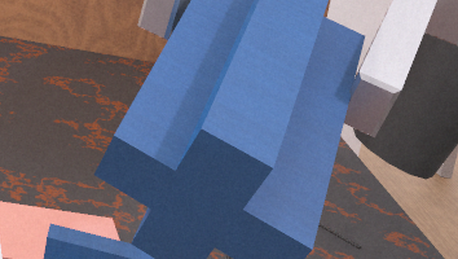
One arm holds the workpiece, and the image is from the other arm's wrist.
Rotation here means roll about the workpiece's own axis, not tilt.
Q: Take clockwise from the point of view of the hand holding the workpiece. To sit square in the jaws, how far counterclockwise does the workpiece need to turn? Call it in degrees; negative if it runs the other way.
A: -7
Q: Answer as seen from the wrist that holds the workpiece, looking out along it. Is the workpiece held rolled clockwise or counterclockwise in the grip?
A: Counterclockwise
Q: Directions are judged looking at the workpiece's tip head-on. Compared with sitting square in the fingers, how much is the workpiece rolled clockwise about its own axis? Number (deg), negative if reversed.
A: 7
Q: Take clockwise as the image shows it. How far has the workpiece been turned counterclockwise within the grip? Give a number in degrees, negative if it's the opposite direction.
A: -7
